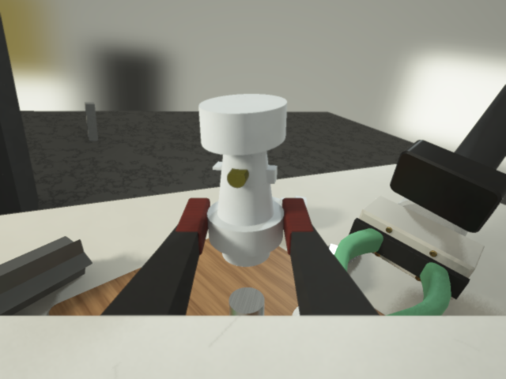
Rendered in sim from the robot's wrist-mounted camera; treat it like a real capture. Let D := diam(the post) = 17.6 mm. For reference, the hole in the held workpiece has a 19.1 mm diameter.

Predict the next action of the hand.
It's lined up and straight, so push it straight on.
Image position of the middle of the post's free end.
(246, 299)
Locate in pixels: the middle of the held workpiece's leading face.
(246, 252)
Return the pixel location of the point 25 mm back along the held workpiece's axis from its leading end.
(245, 203)
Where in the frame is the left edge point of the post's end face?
(228, 300)
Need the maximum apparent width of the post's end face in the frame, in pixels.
36
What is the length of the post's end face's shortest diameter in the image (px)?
26
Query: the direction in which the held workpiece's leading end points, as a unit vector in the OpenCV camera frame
[0.00, 0.91, 0.41]
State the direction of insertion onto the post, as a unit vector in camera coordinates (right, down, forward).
[0.00, 0.91, 0.41]
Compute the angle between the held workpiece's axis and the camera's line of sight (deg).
54
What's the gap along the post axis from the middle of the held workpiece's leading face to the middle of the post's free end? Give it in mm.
28.6 mm
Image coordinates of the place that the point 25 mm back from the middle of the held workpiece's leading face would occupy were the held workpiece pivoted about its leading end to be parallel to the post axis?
(245, 203)
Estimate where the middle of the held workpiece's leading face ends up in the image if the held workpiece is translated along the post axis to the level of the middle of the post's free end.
(246, 299)
